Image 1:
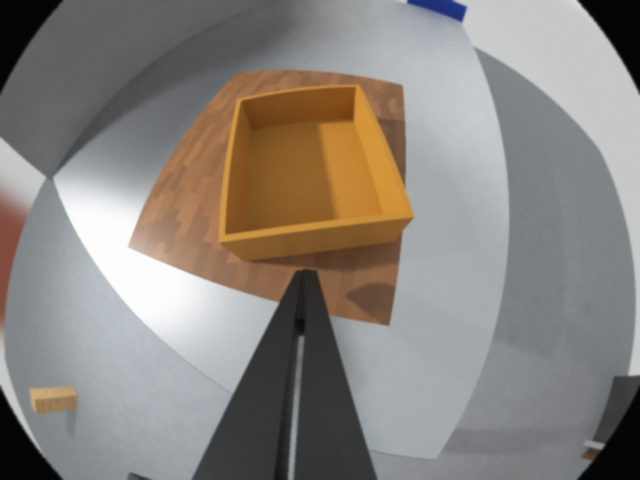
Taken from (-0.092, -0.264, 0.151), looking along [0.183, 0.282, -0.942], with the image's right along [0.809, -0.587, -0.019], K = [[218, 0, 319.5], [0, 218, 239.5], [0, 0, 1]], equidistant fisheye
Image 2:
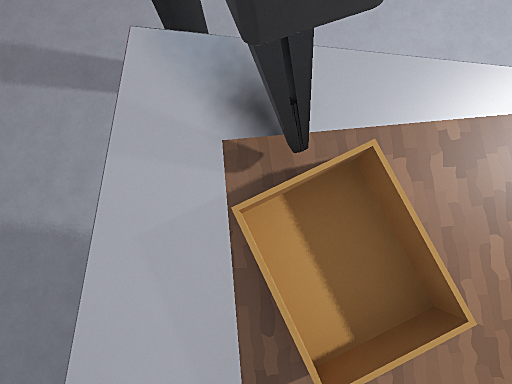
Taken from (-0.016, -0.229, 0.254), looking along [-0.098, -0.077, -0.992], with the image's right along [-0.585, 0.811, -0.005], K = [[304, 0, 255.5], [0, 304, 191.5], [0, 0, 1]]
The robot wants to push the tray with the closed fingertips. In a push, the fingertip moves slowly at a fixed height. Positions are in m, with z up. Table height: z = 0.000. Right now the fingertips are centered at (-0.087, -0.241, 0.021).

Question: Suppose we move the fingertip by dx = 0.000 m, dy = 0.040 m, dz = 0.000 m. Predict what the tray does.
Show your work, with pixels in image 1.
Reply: The push goes from (307, 278) to (272, 228).
In image 1, it goes mostly up.
The center of mass is at (307, 162). Projected to the push's height, it's at (306, 157).
The push's line passes left of the center of mass.
Pushing up, left of the center of mass, turns it clockwise.
Answer: It slides, and turns clockwise by about 10° (seen from above).

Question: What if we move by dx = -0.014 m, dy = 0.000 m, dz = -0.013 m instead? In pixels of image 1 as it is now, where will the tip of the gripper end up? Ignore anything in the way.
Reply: (290, 293)

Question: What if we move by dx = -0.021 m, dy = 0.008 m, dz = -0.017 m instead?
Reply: (276, 289)

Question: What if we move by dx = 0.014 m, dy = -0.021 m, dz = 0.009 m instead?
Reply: (347, 291)

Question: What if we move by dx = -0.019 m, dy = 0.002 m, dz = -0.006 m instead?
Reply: (281, 293)

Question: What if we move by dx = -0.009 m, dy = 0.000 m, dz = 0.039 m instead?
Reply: (283, 274)

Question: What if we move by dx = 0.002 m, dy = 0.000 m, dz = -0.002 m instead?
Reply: (309, 276)
